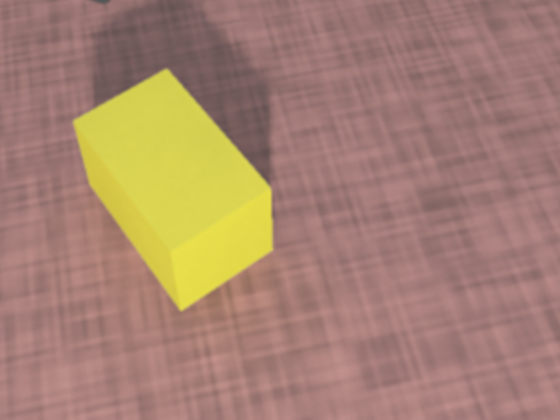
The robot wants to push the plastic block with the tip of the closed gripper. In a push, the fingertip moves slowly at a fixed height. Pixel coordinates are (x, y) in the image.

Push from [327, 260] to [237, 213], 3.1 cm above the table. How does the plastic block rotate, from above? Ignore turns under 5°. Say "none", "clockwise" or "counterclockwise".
none
